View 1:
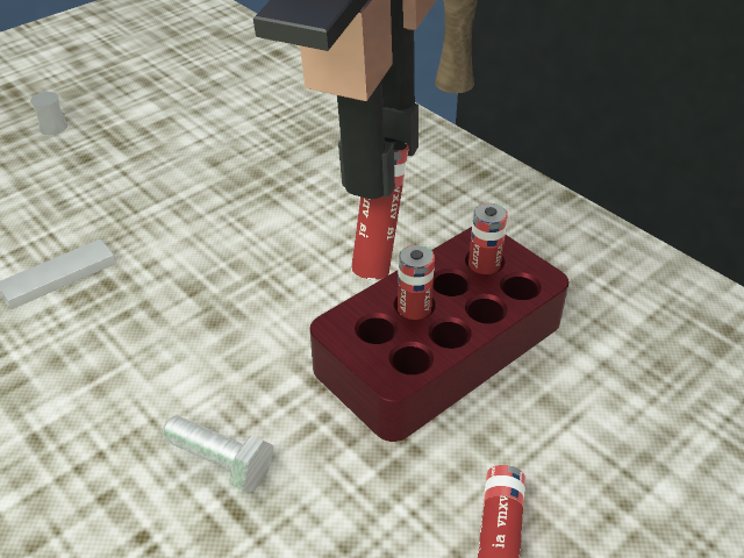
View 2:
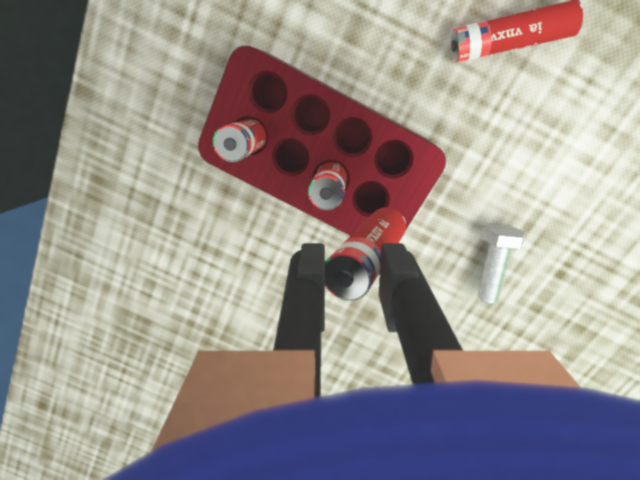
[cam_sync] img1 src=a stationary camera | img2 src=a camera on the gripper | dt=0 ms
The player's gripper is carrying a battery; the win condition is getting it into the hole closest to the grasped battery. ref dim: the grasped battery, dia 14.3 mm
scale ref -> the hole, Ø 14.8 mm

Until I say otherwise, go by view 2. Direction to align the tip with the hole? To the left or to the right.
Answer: Left
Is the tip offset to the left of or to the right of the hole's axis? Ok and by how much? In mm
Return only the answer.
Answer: 5.6 mm right
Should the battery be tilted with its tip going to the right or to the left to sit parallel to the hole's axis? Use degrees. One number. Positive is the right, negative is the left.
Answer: -16
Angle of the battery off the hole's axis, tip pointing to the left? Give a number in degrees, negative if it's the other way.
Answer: -16
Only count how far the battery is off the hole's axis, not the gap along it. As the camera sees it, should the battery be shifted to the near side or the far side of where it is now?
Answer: the near side
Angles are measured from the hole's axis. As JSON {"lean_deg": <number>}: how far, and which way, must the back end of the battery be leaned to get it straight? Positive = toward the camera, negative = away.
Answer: {"lean_deg": -4}
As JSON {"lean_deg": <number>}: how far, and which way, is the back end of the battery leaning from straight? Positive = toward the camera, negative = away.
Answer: {"lean_deg": 4}
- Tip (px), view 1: (370,271)
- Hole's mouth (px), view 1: (376,328)
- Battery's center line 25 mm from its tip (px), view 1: (378,209)
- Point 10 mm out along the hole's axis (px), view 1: (376,310)
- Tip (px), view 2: (387,225)
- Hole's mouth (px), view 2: (370,199)
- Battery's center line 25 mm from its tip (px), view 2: (370,247)
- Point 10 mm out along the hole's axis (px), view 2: (371,205)
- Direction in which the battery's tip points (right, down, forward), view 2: [0.37, -0.30, 0.88]
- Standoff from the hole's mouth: 36.3 mm
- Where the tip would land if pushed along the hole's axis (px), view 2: (383,200)
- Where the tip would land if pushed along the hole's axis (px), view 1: (370,337)
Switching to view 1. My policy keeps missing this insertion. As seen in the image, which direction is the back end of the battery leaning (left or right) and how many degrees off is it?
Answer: Right, 7 degrees
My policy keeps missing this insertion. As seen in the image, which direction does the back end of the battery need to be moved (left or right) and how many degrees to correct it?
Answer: Left, 7 degrees
